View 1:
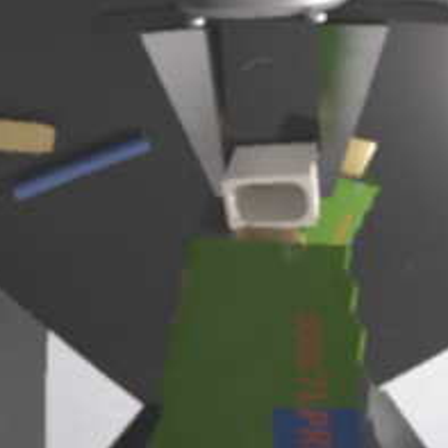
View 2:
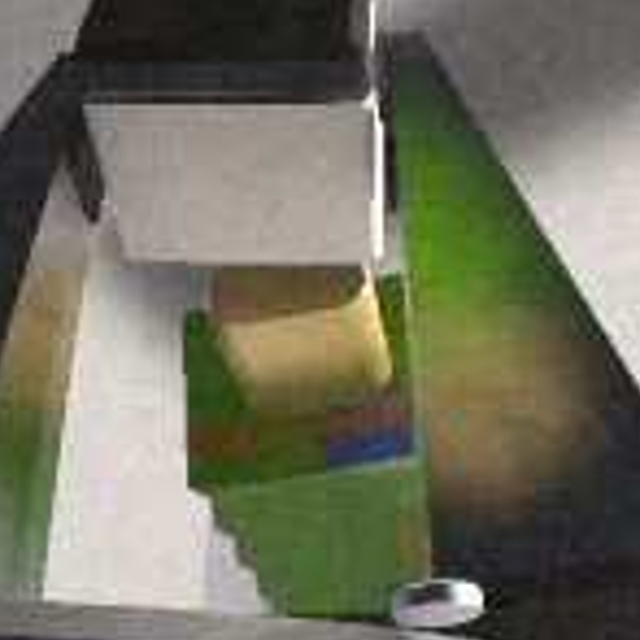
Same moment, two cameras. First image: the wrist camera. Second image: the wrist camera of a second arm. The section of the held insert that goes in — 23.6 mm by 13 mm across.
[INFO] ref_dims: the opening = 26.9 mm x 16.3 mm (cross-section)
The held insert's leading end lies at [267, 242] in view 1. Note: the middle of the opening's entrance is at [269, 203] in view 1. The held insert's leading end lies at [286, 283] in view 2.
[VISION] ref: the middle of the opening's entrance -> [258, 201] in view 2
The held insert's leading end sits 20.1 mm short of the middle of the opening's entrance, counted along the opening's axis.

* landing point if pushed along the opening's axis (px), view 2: [270, 187]
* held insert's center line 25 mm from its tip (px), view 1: [266, 293]
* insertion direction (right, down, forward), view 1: [0.05, -0.65, 0.76]

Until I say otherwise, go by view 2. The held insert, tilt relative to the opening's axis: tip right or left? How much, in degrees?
6 degrees left
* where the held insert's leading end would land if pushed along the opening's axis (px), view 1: [274, 209]
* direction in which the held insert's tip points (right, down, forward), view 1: [-0.04, -0.65, 0.76]
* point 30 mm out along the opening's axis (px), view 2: [282, 336]

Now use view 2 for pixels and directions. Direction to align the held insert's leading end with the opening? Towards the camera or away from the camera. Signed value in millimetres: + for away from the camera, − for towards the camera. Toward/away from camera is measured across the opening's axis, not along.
-2.2

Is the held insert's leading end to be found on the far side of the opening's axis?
yes

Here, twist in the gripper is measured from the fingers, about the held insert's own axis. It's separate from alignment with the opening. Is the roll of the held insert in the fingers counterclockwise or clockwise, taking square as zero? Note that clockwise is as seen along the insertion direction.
clockwise

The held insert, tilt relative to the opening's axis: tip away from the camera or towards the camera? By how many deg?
1 degree away

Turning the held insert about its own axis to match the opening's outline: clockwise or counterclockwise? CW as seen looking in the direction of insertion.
counterclockwise

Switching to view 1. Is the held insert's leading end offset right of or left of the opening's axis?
right

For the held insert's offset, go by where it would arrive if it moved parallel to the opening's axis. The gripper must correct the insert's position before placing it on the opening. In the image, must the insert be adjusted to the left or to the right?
To the left

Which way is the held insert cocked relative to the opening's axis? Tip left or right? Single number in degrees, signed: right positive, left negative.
-5
